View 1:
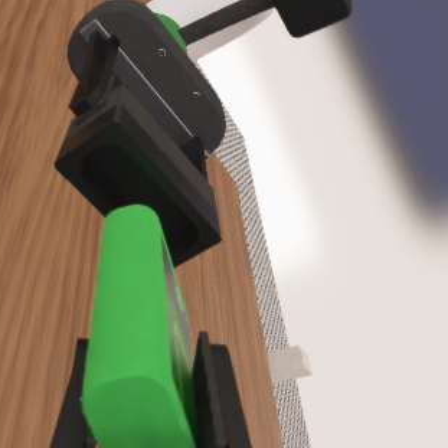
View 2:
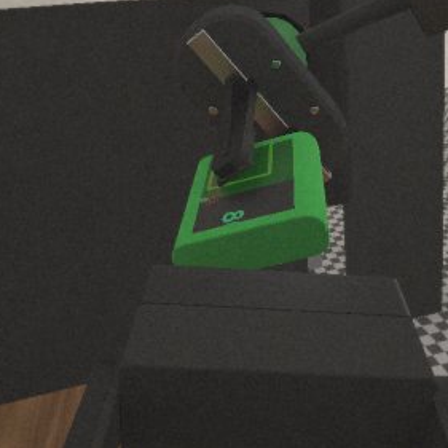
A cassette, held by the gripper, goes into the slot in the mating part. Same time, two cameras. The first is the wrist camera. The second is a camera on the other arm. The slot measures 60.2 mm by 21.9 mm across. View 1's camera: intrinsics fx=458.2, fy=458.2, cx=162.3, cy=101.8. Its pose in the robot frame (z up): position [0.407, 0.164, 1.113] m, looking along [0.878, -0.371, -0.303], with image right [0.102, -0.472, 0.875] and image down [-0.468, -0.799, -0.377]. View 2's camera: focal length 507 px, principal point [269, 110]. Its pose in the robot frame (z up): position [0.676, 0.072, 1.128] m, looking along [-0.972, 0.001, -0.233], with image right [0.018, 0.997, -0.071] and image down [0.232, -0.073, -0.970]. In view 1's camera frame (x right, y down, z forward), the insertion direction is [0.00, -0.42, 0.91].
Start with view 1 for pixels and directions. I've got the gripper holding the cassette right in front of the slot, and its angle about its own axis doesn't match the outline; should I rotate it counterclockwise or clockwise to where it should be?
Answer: Rotate it 23° counterclockwise.
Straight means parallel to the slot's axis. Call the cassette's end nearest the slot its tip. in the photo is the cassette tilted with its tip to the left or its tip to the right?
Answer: left
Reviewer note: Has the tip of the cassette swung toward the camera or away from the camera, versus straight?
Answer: The tip has swung 6° away from the camera.
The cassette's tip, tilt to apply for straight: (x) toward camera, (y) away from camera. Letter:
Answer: x
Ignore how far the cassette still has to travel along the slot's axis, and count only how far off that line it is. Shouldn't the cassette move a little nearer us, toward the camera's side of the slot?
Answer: Yes
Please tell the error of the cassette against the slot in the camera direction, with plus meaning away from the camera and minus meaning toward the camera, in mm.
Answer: +5 mm
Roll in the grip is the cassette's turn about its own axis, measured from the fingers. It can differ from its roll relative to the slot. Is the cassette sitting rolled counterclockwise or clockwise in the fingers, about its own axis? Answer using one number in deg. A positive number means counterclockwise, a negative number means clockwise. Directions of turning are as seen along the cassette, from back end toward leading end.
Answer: 21
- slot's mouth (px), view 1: [141, 203]
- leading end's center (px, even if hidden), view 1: [147, 275]
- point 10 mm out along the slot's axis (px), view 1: [140, 220]
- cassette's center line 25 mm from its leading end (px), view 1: [149, 335]
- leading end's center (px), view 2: [249, 250]
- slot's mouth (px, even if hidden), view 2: [271, 316]
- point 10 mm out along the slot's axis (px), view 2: [270, 292]
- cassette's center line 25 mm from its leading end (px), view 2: [253, 207]
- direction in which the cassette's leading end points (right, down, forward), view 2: [-0.03, 0.43, -0.90]
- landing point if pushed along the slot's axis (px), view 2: [248, 316]
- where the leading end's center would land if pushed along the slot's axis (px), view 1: [150, 215]
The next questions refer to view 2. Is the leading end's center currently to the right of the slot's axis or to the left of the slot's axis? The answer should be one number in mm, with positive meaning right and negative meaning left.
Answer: -7
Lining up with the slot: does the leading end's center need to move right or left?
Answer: right
